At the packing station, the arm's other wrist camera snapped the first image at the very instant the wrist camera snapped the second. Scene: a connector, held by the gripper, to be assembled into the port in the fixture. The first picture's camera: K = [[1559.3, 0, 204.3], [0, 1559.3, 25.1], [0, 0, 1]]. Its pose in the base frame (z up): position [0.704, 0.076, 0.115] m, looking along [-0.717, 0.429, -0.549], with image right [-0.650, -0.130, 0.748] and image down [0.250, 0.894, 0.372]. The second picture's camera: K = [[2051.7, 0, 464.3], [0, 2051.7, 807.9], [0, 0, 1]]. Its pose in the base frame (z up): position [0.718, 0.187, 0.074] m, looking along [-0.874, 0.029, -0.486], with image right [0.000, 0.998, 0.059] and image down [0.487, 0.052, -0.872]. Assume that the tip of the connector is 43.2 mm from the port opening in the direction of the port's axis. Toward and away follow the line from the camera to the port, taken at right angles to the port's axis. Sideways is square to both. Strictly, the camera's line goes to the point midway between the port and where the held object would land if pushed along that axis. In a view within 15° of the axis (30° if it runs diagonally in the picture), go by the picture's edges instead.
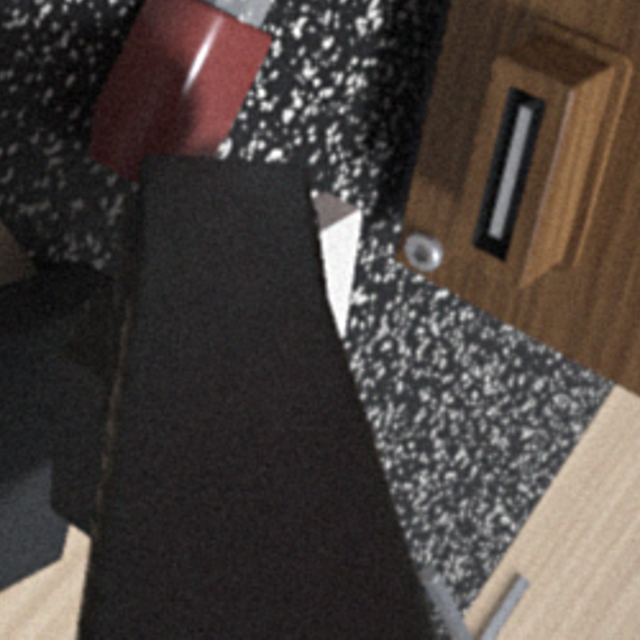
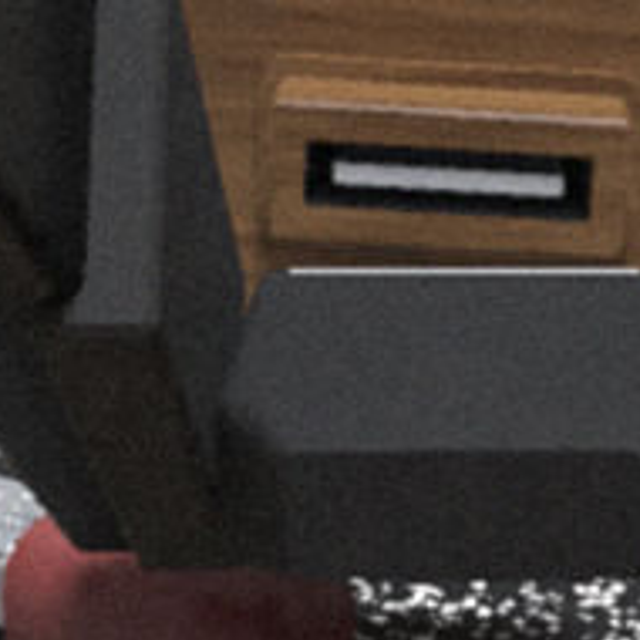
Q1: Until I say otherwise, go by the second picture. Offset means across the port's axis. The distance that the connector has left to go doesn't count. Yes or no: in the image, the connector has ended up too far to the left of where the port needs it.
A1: No

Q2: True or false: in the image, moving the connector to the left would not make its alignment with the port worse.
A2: True

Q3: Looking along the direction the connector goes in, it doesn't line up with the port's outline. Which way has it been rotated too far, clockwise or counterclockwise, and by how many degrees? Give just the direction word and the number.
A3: counterclockwise 3

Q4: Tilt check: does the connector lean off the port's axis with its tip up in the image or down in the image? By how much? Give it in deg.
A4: 0 deg
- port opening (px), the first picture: [507, 175]
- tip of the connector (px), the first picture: [330, 292]
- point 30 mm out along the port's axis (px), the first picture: [392, 247]
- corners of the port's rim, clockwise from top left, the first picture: [509, 84], [547, 101], [505, 263], [470, 244]
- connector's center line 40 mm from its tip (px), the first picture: [114, 429]
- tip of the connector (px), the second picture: [464, 306]
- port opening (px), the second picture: [448, 181]
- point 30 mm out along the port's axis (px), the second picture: [446, 260]
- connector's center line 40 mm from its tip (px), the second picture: [465, 486]
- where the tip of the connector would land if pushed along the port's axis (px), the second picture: [464, 184]
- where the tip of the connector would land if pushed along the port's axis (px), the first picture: [504, 183]
